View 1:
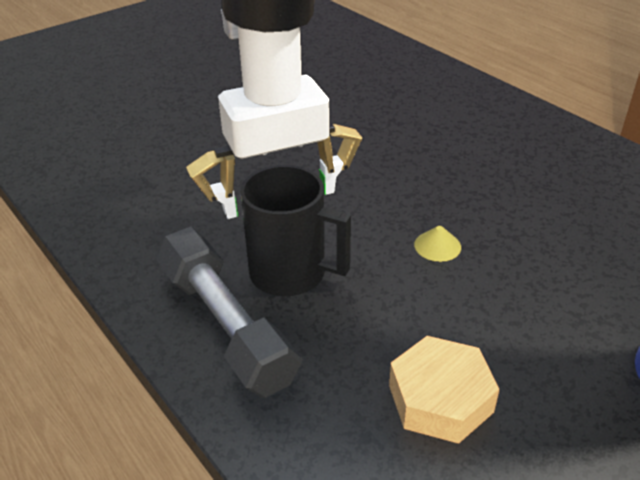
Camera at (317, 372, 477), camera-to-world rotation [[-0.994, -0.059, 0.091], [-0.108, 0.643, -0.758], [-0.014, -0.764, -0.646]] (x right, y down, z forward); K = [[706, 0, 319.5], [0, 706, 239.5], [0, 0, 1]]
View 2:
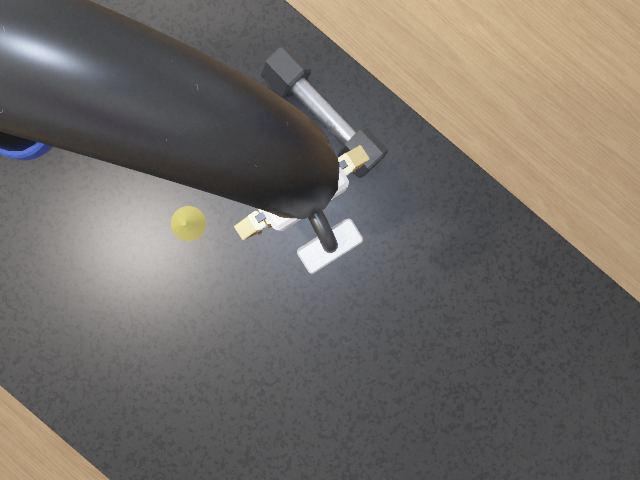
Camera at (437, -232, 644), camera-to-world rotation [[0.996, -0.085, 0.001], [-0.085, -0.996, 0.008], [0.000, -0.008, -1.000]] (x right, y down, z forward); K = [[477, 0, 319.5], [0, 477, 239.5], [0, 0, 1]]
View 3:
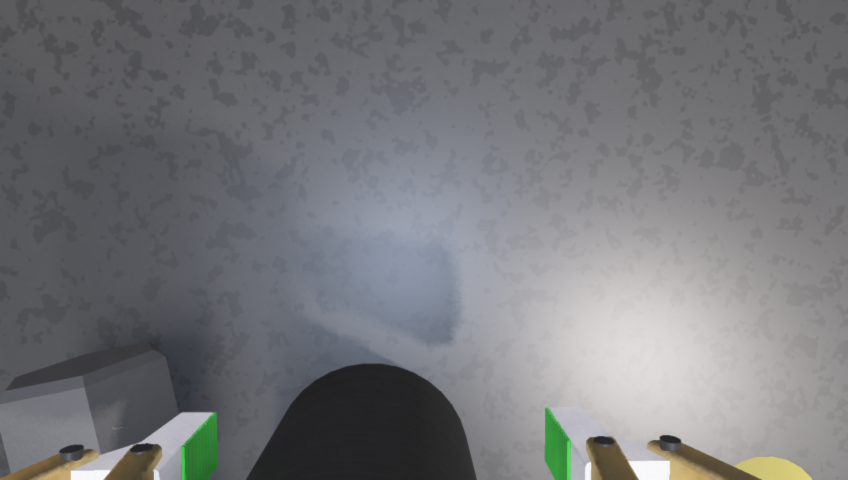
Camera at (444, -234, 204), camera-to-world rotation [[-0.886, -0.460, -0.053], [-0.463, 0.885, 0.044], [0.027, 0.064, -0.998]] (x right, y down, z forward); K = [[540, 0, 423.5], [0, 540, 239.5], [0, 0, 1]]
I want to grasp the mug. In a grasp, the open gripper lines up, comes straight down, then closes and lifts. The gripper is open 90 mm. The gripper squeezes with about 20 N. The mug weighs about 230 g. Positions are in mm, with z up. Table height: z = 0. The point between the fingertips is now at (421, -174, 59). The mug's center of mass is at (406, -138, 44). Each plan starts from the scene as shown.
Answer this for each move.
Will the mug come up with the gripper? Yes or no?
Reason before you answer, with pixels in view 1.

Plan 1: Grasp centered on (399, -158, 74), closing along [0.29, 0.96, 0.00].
Open fingertips: (279, 228) and (318, 174)
Their height above the table: 74 mm
Way in: a finger hits the mug at (281, 211).
Answer: No

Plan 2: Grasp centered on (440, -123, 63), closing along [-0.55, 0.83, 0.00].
Open fingertips: (233, 203) and (271, 258)
Their height above the table: 63 mm
Way in: clear.
The fingers overlap it by 37 mm from their tips.
They meet a corner or a slope.
That's too steep for friction to hold.
Answer: No

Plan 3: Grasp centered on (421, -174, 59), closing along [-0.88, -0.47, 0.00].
Open fingertips: (235, 211) and (322, 190)
Their height above the table: 59 mm
Way in: clear.
The fingers overlap it by 41 mm from their tips.
They meet a corner or a slope.
That's too steep for friction to hold.
Answer: No

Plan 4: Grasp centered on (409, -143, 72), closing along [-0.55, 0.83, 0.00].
Open fingertips: (267, 186) and (308, 238)
Their height above the table: 72 mm
Way in: clear.
The fingers overlap it by 28 mm from their tips.
Width at the pads: 75 mm
Once gripped, the pads press on it head-on.
Weight: about 230 g
Center of mass: (290, 237), 5 mm horizontally from the middle of where it's gripped
The pads can hold that.
Answer: Yes

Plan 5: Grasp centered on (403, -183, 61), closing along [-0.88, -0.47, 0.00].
Open fingertips: (255, 205) and (341, 184)
Their height above the table: 61 mm
Way in: a finger hits the mug at (252, 173).
Answer: No

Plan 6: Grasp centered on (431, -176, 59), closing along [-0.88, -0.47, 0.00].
Open fingertips: (226, 210) and (312, 189)
Their height above the table: 59 mm
Way in: clear.
The fingers overlap it by 41 mm from their tips.
They meet a corner or a slope.
That's too steep for friction to hold.
Answer: No
